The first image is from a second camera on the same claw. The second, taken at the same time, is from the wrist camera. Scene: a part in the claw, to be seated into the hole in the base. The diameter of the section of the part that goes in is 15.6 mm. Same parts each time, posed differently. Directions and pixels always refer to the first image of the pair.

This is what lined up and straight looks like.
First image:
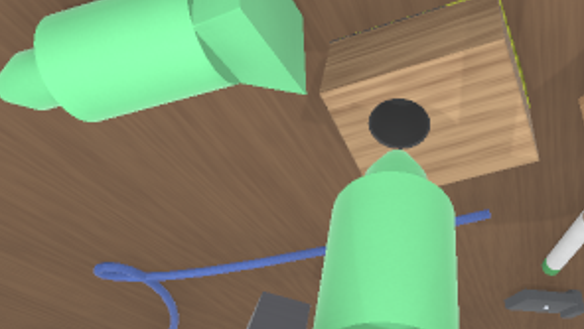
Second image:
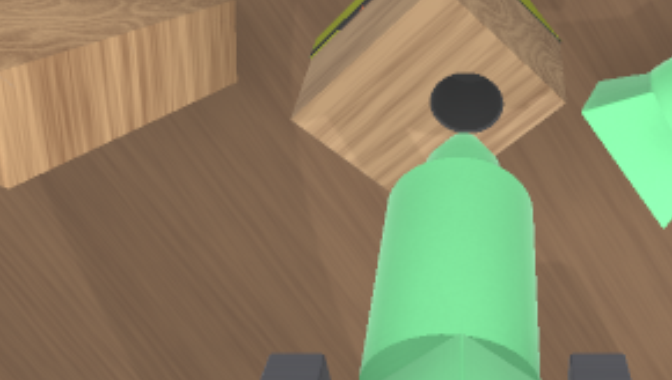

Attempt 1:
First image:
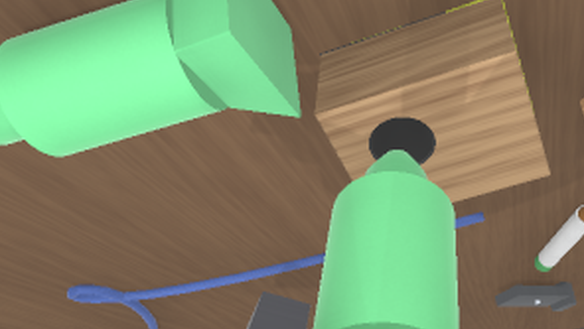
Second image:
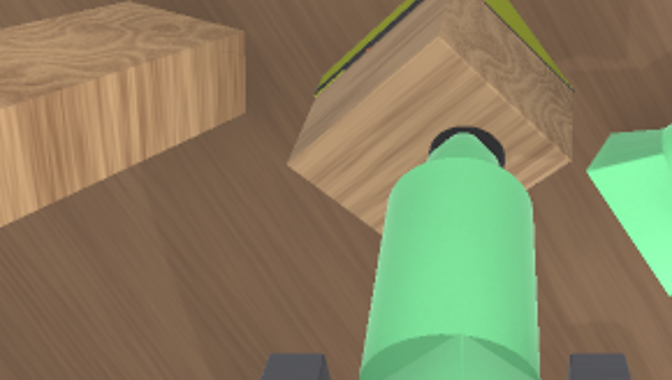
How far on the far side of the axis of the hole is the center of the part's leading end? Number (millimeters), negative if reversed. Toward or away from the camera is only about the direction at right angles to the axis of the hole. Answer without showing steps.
4
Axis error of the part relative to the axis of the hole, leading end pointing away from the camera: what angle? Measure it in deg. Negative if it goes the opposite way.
2
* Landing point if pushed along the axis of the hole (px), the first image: (397, 156)
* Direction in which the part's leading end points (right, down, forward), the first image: [0.00, -0.67, 0.74]

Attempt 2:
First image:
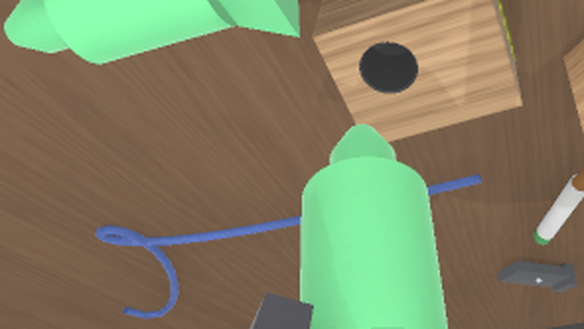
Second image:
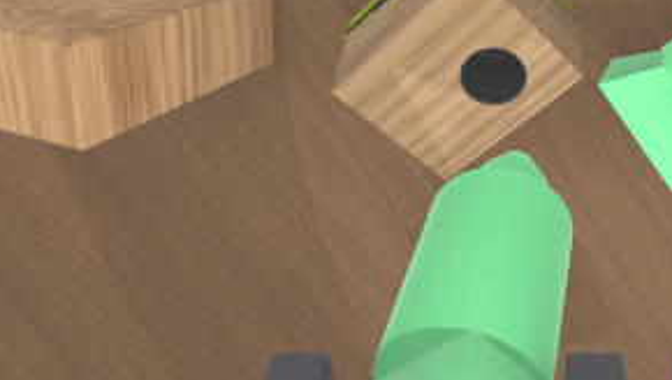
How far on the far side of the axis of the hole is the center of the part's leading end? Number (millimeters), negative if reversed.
-1
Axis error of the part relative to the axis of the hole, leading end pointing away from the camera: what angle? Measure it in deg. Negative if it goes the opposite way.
-6
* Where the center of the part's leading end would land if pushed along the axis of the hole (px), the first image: (371, 62)
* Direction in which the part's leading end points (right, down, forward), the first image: [-0.11, -0.76, 0.64]

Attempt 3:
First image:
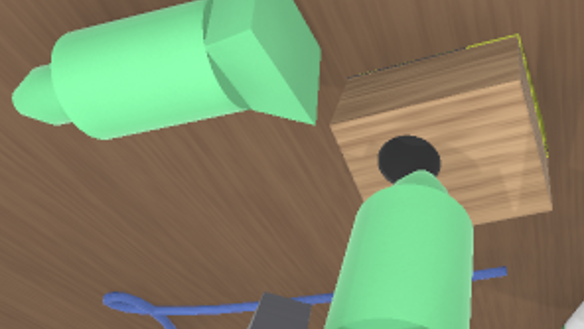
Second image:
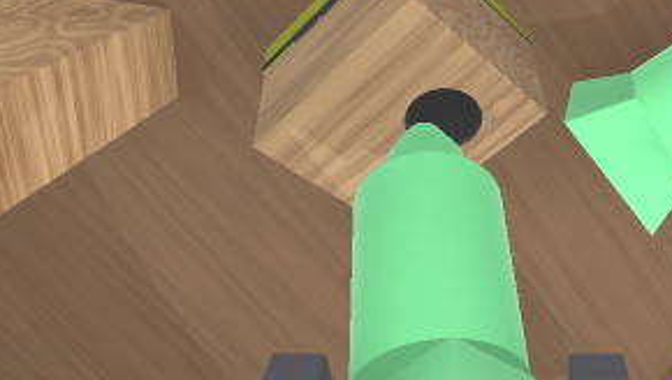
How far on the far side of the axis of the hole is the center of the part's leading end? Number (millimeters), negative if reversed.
2
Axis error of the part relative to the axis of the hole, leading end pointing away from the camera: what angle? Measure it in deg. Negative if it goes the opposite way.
0
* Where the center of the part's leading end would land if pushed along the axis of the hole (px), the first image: (424, 170)
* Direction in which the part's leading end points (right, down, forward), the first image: [0.08, -0.59, 0.80]
